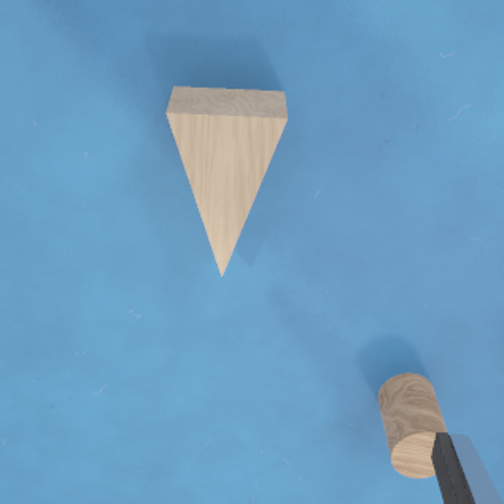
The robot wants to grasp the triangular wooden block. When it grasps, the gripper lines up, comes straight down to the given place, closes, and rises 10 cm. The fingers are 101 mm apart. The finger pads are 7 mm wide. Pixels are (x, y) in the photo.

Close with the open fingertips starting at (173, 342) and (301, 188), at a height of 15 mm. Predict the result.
The fingers miss it, and close on air.
